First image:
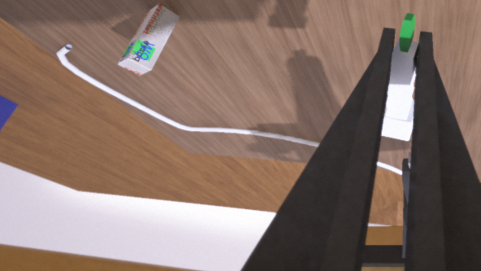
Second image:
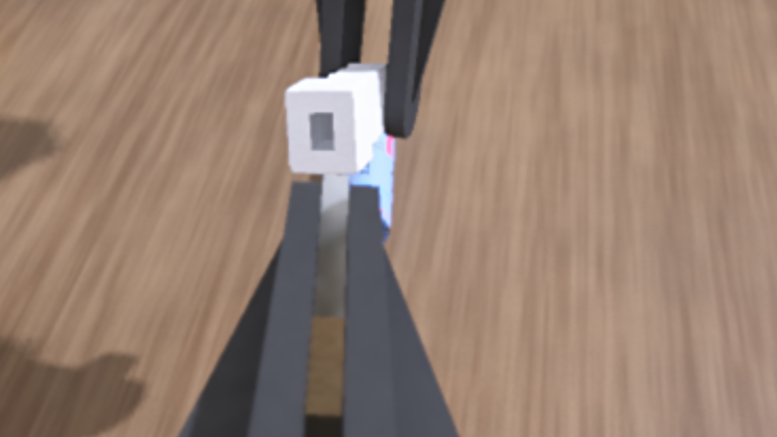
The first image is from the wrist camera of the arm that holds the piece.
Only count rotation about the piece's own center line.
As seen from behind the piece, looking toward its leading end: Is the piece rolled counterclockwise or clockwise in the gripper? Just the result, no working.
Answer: clockwise
